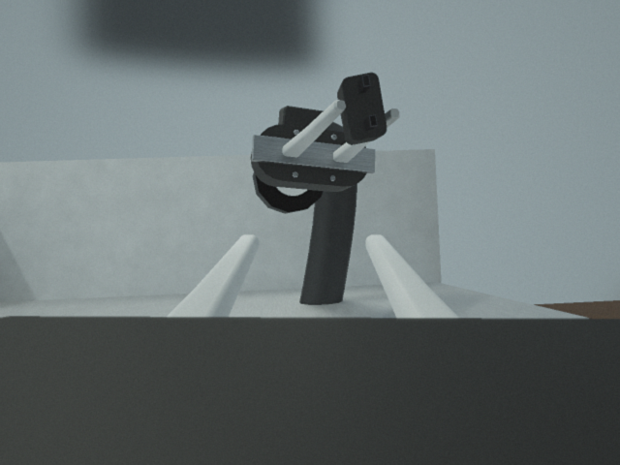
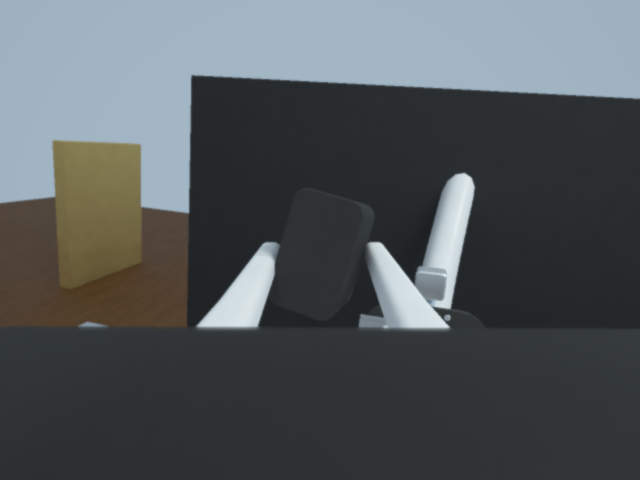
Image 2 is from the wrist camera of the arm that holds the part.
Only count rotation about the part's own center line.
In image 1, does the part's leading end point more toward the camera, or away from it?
toward

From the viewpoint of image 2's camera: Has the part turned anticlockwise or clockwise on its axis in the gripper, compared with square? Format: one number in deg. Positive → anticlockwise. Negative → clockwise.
-16.4

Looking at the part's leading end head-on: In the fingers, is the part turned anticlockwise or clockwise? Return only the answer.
anticlockwise
